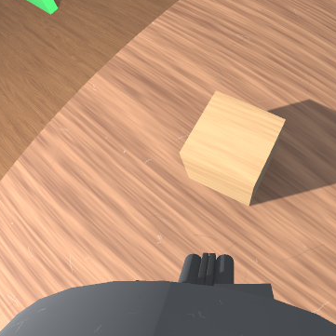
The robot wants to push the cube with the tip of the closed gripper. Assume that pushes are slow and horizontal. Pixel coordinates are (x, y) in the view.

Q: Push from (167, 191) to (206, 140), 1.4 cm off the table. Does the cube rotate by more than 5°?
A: Yes
